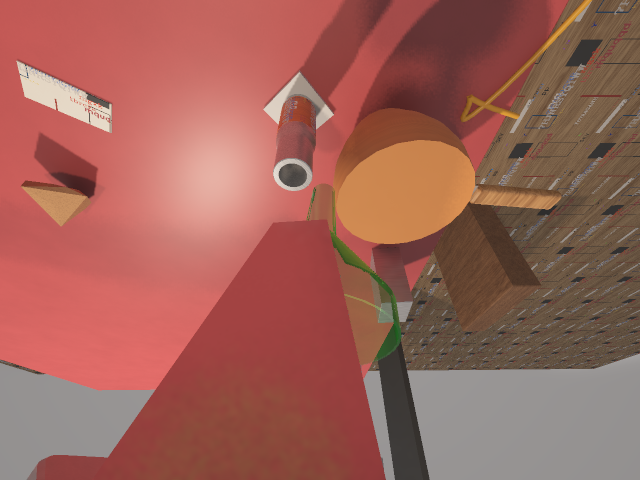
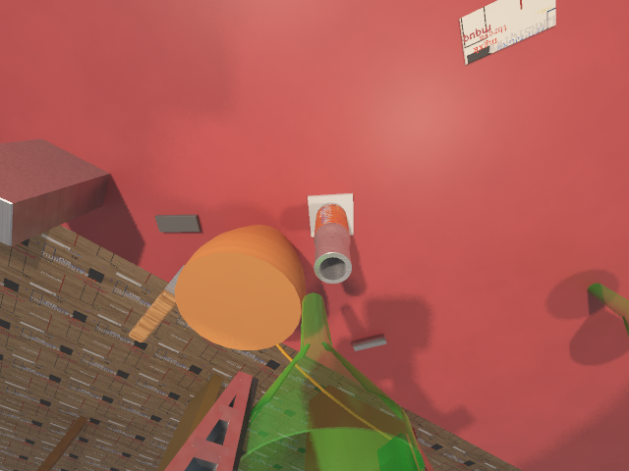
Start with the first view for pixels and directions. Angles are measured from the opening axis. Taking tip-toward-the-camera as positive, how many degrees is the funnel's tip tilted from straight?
-4 degrees

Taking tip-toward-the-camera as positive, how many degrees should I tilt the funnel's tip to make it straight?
4 degrees

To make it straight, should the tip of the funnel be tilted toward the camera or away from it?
The tip should be tilted 4° toward the camera.

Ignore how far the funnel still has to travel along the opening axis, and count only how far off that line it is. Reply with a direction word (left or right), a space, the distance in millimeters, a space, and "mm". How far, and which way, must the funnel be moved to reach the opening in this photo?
left 17 mm

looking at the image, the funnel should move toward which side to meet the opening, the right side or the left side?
the left side

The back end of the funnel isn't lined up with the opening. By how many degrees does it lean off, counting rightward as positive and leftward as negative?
-5°

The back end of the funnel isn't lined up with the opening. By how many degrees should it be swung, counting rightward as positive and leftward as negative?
+5°
